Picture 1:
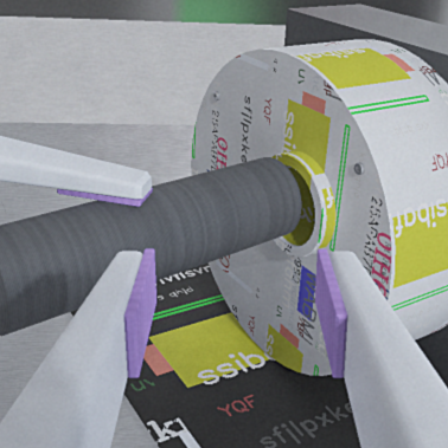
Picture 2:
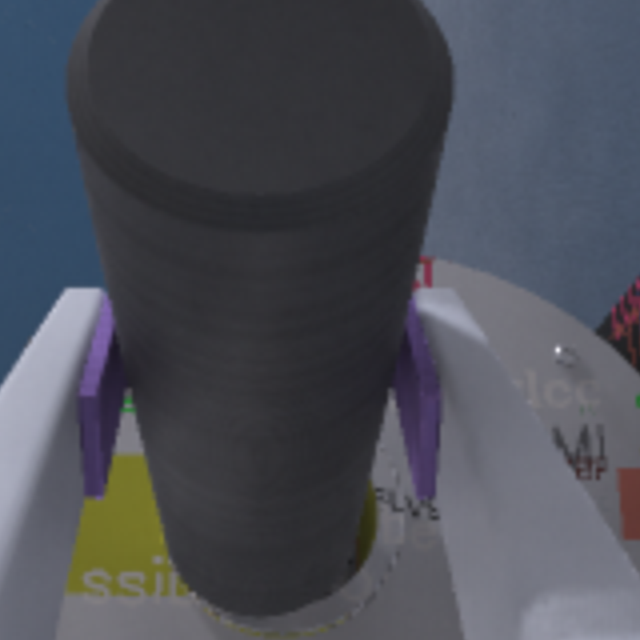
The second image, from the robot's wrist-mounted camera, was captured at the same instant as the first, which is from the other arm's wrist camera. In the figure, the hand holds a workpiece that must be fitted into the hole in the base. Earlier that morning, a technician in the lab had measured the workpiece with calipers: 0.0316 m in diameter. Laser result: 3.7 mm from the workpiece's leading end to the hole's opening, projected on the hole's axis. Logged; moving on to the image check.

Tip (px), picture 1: (276, 195)
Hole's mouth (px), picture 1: (288, 206)
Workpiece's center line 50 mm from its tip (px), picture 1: (171, 227)
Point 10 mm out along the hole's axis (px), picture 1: (267, 211)
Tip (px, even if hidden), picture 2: (260, 528)
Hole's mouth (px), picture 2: (282, 512)
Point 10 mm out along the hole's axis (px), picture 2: (284, 499)
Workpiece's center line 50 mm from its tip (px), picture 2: (260, 405)
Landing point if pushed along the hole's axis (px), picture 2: (259, 532)
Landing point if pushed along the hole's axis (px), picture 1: (283, 193)

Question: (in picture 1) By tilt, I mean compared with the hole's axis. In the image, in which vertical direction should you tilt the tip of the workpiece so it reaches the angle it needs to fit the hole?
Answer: Down

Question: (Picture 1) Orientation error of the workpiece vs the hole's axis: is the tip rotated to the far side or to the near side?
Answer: Far side

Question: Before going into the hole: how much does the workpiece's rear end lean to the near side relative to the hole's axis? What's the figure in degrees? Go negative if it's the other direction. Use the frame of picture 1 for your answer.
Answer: 6

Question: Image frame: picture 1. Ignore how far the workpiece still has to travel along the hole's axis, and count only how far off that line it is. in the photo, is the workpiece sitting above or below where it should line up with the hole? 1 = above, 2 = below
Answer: 1

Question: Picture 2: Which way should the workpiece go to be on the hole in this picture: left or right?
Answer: right

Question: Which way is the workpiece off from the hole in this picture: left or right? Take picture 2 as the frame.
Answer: left

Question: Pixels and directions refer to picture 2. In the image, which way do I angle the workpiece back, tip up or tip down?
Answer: Tip up

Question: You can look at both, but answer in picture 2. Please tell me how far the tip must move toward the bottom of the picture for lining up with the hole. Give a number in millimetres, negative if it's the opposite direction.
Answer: -4
